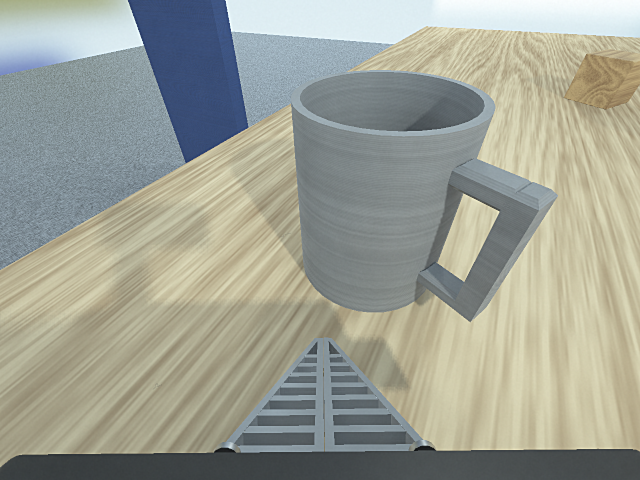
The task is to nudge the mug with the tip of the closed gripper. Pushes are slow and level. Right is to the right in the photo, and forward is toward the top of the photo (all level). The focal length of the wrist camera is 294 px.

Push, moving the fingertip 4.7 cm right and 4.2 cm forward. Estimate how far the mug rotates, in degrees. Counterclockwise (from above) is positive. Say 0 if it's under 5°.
27

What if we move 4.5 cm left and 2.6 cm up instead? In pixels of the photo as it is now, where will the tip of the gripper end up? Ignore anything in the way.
[195, 313]

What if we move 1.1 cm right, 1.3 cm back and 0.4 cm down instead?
[351, 383]
